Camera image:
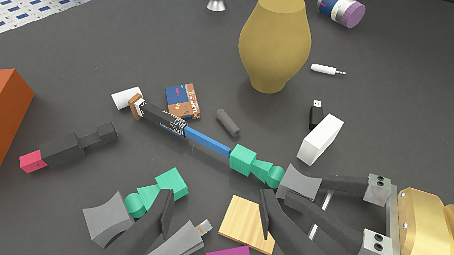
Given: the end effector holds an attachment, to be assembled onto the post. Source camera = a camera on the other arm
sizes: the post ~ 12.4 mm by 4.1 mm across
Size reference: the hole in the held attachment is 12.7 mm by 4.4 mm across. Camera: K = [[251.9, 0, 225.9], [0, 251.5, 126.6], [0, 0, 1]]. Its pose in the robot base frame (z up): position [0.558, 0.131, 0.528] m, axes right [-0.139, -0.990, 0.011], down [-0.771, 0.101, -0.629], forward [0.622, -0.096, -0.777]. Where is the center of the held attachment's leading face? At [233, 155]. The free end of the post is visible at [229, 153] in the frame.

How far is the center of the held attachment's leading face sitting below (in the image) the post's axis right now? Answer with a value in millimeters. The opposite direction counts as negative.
-0.1
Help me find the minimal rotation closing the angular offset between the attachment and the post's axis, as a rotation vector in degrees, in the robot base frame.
[0, 0, 0]
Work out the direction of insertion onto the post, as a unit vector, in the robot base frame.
[0.64, 0.77, 0.00]
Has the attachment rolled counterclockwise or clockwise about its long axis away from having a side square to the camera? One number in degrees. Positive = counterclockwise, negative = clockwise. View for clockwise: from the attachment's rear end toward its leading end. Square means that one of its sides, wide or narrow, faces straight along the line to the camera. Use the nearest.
-29.6
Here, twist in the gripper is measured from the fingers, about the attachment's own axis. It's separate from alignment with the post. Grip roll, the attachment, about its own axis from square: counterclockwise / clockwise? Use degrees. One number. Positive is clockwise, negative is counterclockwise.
-20.1
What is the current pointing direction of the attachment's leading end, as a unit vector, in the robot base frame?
[0.63, 0.77, 0.00]
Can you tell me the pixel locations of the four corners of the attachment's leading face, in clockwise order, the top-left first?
[237, 143], [236, 156], [229, 167], [229, 154]
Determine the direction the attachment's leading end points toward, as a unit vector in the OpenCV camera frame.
[-0.85, -0.41, 0.32]
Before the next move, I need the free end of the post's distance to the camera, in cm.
24.6 cm
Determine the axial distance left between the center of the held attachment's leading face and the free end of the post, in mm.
4.0 mm
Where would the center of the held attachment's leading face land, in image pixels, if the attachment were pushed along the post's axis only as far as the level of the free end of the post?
[229, 153]
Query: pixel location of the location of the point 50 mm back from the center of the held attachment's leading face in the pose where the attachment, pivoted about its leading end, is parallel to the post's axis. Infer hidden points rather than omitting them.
[281, 180]
